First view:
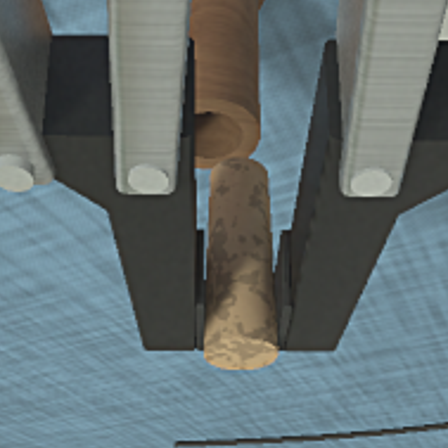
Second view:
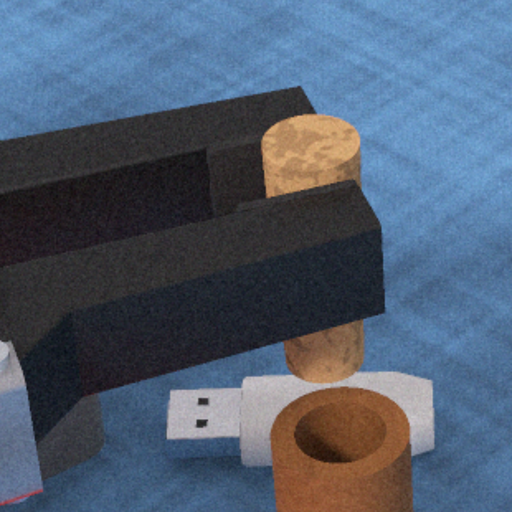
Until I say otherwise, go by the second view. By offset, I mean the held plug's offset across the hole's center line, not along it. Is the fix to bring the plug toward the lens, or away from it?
Toward the lens, 5 mm.

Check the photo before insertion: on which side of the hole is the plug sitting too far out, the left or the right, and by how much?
The left, 1 mm
